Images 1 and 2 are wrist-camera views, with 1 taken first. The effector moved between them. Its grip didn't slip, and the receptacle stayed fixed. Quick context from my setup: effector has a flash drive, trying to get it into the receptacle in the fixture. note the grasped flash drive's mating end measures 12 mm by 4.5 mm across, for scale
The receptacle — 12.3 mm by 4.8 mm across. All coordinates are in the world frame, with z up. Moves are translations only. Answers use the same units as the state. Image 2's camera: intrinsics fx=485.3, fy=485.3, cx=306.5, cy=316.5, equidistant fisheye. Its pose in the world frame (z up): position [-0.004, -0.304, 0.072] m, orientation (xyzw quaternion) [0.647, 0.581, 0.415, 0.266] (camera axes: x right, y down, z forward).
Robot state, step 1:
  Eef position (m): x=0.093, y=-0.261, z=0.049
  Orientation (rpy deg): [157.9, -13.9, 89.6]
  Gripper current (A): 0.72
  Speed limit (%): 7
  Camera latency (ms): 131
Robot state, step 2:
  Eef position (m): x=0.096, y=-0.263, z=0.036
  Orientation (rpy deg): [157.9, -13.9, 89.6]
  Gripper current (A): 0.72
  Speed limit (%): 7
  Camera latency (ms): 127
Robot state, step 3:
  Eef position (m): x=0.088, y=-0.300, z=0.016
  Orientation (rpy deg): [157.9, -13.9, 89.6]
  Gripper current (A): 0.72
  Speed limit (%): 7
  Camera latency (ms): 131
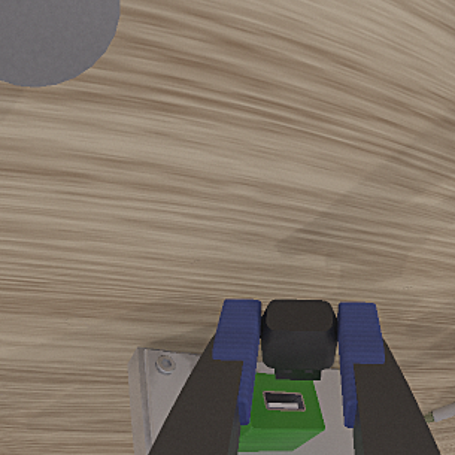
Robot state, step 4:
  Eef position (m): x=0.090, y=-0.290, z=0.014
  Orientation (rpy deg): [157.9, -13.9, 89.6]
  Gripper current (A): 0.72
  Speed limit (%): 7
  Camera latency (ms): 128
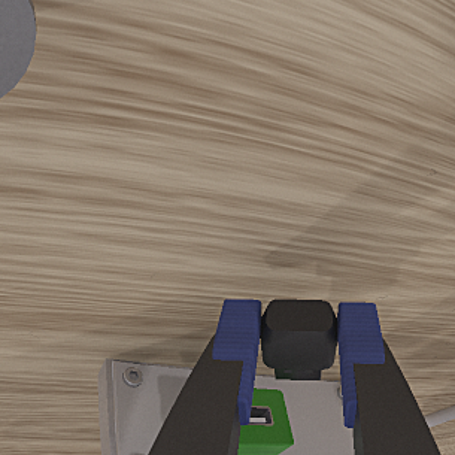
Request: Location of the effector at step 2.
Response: x=0.096, y=-0.263, z=0.036
